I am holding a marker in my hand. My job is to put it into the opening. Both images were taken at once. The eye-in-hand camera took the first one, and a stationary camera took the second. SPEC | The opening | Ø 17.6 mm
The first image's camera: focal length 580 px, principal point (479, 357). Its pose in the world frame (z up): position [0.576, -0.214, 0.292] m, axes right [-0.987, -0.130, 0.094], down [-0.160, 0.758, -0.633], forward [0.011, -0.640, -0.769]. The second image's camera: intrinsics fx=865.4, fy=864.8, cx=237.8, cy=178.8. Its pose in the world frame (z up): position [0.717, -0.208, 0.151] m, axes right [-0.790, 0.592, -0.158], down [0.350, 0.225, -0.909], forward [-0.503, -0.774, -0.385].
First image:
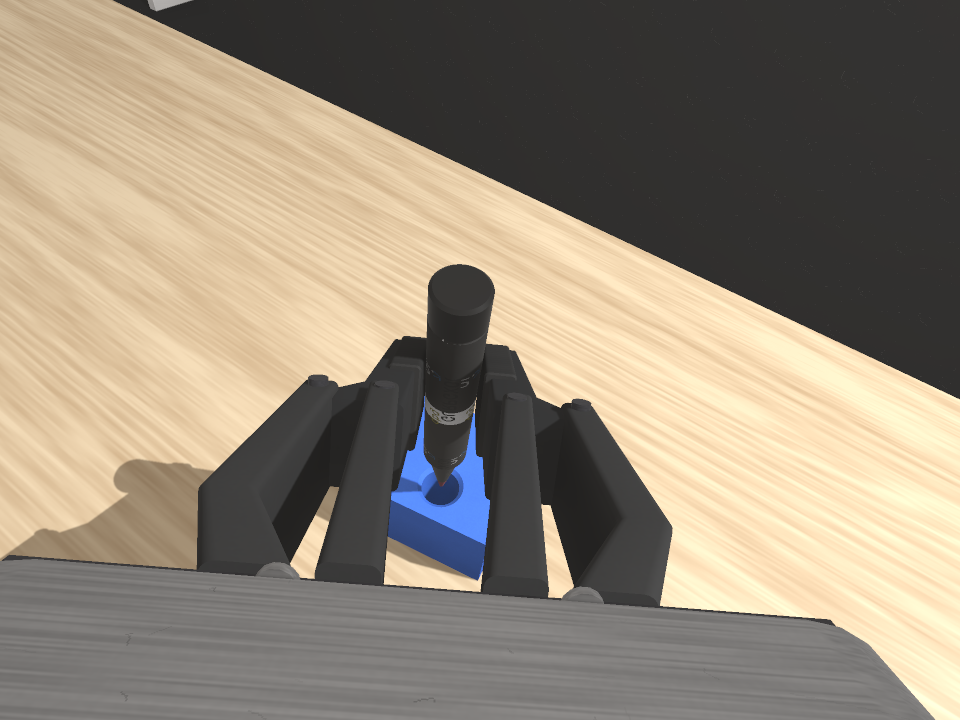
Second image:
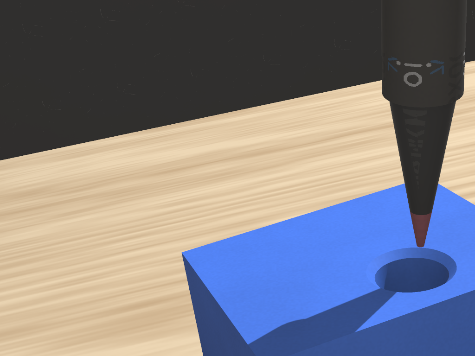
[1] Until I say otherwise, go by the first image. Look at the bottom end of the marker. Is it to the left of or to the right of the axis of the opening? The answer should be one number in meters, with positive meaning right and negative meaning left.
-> 0.0003

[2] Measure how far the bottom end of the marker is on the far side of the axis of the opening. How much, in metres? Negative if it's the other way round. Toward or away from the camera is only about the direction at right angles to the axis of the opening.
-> -0.0032

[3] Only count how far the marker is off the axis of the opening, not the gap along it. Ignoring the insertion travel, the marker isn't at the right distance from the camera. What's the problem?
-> It's too close to the camera.

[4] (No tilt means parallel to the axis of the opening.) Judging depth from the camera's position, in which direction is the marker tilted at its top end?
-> Toward the camera's position

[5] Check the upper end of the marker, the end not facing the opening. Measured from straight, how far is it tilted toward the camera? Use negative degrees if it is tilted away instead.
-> 6°
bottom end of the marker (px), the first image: (441, 484)
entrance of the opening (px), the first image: (440, 485)
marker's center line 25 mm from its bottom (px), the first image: (443, 463)
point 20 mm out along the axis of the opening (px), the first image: (442, 464)
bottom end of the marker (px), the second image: (420, 245)
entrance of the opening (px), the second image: (410, 269)
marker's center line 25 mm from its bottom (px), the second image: (421, 149)
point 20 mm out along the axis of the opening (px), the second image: (403, 193)
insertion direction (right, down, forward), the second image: [0.16, 0.91, 0.38]
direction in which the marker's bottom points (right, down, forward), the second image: [0.08, 0.88, 0.46]
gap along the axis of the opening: 0.0072 m
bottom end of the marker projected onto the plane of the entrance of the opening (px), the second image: (422, 272)
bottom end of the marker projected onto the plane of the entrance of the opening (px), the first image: (440, 492)
